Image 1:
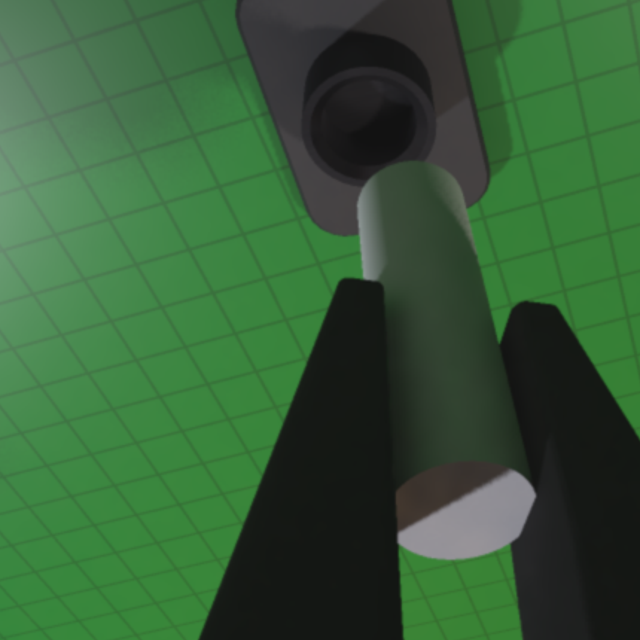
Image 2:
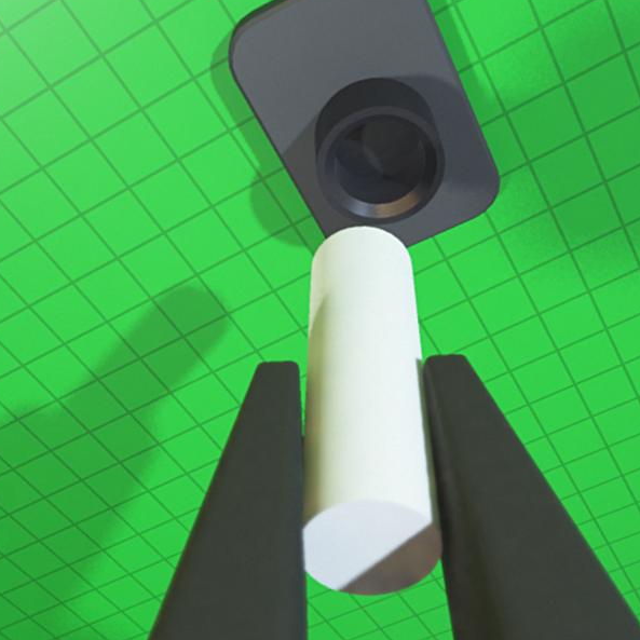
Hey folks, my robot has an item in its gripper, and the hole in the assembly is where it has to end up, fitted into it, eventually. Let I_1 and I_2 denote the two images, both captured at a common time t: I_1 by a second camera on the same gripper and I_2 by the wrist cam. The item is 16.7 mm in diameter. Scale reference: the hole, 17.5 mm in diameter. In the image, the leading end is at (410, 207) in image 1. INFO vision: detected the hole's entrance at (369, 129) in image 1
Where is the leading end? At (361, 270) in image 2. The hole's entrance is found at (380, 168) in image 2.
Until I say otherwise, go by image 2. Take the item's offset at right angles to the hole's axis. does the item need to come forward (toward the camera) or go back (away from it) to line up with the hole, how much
forward, 3 mm
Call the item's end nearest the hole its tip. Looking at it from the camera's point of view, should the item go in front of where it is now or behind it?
front
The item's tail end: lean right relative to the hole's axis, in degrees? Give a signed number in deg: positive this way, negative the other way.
-3
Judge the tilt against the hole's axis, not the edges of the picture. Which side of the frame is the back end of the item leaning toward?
Left
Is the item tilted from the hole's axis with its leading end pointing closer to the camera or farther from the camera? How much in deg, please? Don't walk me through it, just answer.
farther, 1°
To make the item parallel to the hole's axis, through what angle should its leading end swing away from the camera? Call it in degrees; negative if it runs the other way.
-1
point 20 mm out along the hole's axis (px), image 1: (370, 188)
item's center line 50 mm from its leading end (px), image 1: (449, 441)
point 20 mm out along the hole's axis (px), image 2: (390, 220)
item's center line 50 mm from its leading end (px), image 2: (368, 484)
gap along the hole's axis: 30 mm
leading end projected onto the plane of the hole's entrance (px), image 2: (351, 186)
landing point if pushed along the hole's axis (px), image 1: (403, 116)
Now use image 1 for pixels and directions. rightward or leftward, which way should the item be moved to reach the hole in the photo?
leftward
